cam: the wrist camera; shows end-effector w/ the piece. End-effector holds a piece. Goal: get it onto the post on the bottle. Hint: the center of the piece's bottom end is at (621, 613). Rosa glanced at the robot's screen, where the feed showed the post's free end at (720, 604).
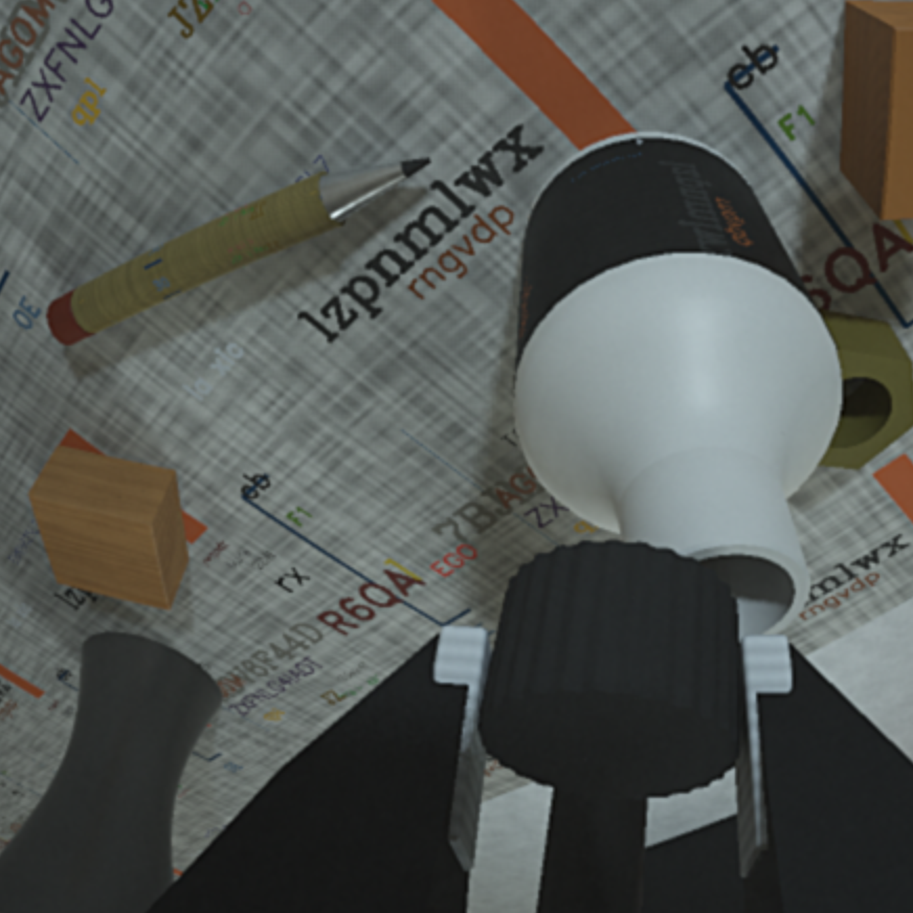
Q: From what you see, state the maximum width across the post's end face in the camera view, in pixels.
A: 179 px
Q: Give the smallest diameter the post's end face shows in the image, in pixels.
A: 106 px
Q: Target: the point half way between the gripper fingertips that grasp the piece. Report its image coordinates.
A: (613, 658)
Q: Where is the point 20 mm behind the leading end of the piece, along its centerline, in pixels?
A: (607, 746)
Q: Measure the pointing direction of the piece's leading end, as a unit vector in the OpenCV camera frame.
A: [0.09, -0.63, 0.77]
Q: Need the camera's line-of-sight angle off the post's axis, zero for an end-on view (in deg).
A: 53°
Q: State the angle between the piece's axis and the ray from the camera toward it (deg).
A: 56°
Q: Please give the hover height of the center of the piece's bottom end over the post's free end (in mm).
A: 4 mm
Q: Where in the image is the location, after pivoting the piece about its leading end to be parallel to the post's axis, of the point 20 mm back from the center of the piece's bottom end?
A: (633, 743)
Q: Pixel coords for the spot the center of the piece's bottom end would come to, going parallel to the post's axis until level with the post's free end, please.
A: (619, 592)
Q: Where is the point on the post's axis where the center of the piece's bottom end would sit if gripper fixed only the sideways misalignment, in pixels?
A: (724, 625)
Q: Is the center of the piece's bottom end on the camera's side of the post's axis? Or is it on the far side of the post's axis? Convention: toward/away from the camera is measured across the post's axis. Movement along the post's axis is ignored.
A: camera's side
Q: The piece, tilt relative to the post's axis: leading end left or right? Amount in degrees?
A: right, 9°
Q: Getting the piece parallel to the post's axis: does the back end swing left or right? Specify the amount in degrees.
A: right, 9°
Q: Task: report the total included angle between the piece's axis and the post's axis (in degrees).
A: 9°
